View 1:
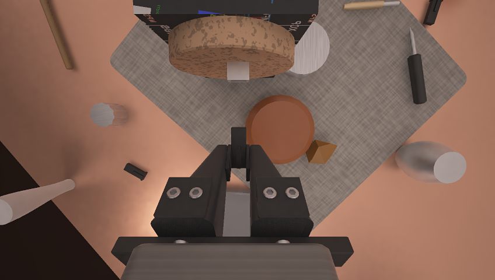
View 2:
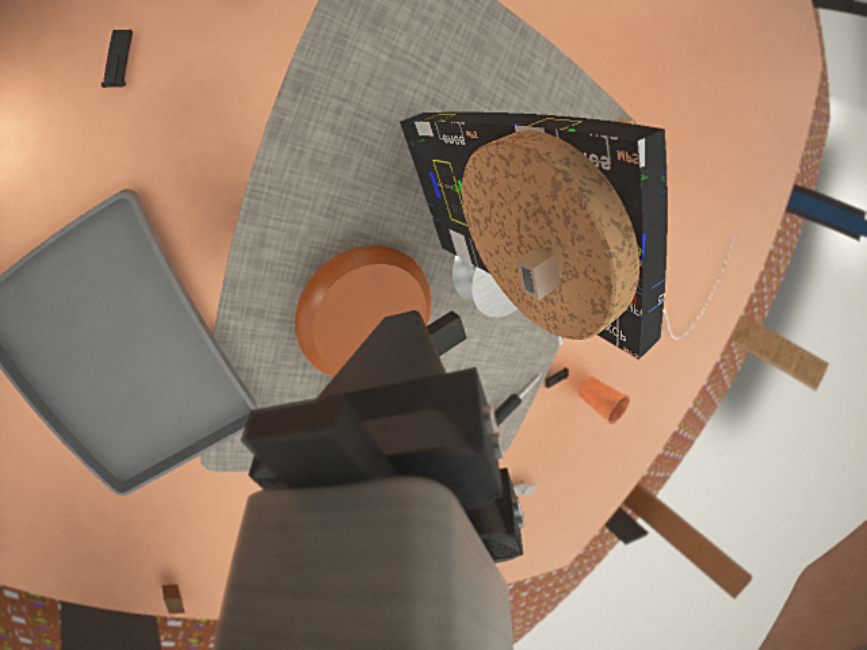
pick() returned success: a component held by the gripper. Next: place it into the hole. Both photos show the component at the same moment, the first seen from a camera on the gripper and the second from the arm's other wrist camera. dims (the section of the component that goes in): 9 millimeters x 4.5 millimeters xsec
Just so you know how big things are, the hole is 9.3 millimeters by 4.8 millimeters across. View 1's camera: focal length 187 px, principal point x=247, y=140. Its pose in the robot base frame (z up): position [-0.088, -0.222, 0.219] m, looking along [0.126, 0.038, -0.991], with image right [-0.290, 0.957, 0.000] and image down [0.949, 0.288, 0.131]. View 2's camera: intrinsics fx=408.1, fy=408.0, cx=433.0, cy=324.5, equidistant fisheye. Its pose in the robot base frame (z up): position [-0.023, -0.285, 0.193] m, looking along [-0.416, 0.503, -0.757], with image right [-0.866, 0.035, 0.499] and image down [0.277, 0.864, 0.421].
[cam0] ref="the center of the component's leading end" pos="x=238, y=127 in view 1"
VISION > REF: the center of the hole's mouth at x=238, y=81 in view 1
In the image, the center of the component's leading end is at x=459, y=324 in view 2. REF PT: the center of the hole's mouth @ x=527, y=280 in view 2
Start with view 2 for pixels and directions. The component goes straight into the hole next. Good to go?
Yes. It's lined up and straight, so slide it straight in.
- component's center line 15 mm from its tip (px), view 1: x=238, y=151
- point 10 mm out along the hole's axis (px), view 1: x=238, y=98
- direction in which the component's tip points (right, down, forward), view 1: [0.00, -0.99, -0.13]
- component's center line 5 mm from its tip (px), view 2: x=446, y=333
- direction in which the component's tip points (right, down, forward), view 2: [0.82, -0.52, 0.25]
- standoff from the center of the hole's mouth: 27.0 mm
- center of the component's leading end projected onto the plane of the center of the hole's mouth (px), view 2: x=527, y=280
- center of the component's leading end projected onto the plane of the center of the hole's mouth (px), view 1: x=238, y=81
